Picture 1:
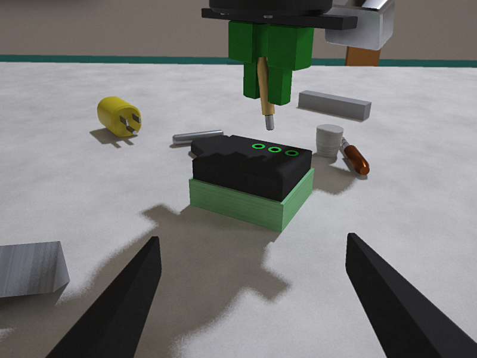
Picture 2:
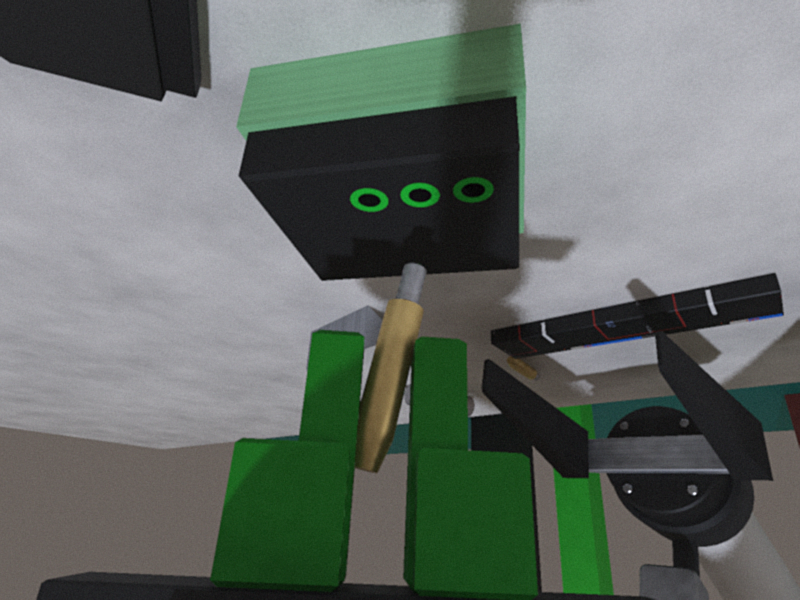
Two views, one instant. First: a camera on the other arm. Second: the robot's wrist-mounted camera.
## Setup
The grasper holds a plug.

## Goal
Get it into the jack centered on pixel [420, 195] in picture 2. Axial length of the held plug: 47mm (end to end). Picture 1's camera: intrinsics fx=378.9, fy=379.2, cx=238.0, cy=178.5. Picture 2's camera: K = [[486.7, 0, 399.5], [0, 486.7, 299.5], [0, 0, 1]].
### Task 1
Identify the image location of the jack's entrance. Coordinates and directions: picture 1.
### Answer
(274, 149)
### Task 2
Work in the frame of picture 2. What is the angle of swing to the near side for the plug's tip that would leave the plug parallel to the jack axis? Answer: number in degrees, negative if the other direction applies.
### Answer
0
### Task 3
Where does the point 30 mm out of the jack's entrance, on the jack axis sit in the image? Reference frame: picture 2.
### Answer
(416, 308)
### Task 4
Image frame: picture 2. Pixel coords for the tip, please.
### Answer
(416, 266)
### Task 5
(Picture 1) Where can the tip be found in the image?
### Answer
(270, 129)
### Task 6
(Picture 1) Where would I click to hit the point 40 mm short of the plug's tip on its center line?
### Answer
(263, 68)
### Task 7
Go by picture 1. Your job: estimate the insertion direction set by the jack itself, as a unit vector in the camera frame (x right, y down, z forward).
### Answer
[-0.01, 0.89, 0.45]
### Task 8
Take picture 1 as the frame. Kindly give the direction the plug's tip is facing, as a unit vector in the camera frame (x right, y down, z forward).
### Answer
[0.14, 0.93, 0.34]
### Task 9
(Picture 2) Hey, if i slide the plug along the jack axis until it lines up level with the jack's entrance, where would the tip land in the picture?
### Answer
(418, 209)
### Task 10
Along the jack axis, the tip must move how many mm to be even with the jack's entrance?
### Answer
16.3 mm
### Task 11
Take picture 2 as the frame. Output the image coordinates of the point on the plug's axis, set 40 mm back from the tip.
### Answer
(373, 432)
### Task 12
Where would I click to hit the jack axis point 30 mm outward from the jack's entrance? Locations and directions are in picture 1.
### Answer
(277, 108)
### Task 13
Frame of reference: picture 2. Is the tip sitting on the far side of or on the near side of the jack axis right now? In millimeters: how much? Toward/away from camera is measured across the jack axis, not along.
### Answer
Far side, 6.0 mm
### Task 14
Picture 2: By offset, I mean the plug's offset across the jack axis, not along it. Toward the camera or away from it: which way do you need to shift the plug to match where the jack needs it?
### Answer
Toward
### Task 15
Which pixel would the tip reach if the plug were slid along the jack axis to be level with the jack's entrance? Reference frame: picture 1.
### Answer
(269, 152)
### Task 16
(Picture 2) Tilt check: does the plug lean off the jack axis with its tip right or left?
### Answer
Right
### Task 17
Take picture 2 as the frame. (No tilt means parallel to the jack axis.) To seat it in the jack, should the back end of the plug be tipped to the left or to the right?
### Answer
right
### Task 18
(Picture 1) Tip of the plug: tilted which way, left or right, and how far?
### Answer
9° to the right
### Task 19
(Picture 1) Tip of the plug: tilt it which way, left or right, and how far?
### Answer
9° to the left
